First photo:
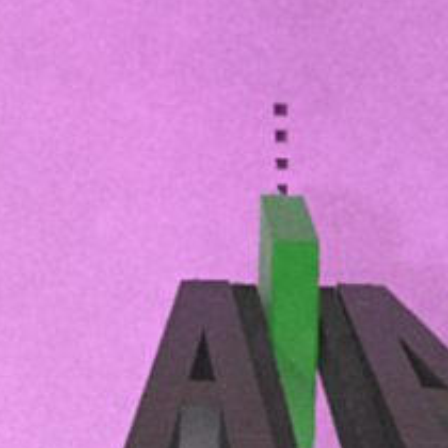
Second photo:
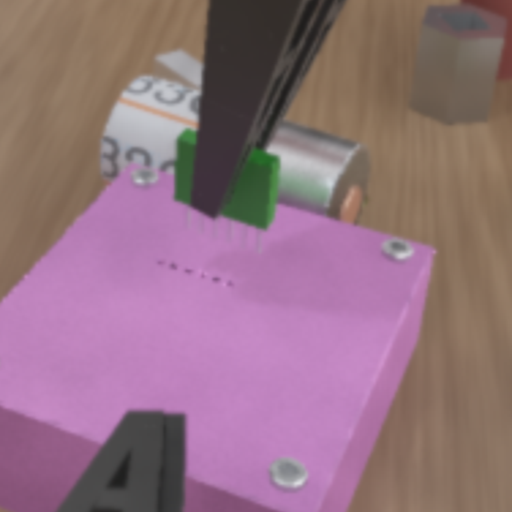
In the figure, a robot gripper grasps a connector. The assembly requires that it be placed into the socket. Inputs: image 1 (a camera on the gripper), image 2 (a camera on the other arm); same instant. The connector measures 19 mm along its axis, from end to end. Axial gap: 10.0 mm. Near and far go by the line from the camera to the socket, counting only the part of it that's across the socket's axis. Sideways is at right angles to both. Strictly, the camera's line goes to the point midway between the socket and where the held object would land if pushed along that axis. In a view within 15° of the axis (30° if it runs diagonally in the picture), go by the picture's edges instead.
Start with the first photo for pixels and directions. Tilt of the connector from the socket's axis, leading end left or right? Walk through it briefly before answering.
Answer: Leading end at [273, 266]
10 mm back along its center line: [283, 307]
If it were straight, that would be at [291, 306]
The difference has a component of 7.7 px left
At about 12.51 px/mm, that's 7.7 / 12.51 = 0.6 mm
Its back end leans asin(0.6 / 10) = 3° that way, so its leading end points right
Answer: right
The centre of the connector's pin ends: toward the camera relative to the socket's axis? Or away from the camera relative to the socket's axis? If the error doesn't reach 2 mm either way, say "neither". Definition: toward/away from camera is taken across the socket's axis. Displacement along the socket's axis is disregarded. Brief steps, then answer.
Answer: The first photo: leading end at [273, 266], socket at [282, 177]
The second photo: leading end at [221, 239], socket at [195, 272]
Let g be the gap along the axis, d the offset away from the first photo's camera, and s the offset to the right in the first photo
s ≈ -4.4 mm
In the first photo it looks 6.2 mm out along the axis: 0.3 g + 0.95 d + 0.05 s = 6.2
In the second photo it looks 5.6 mm out along the axis: 0.8 g + 0.05 d + 0.6 s = 5.6
Solving: g = 10.1 mm, d = 3.6 mm
Answer: away
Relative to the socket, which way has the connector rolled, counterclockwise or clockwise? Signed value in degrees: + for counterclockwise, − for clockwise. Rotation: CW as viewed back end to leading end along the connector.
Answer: -3
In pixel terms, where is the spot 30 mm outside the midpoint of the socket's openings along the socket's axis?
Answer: [345, 286]
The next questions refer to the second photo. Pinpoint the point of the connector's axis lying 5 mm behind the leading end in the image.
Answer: [223, 215]
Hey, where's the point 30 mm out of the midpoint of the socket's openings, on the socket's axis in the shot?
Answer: [206, 119]
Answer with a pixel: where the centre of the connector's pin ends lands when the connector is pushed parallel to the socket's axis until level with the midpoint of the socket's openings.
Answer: [217, 289]
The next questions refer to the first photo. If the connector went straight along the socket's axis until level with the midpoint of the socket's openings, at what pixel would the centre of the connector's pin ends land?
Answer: [257, 231]
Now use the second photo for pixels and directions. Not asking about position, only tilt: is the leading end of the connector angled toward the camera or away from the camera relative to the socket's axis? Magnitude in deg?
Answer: away, 4°
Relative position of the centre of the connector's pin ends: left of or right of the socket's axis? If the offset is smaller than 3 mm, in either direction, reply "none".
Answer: right
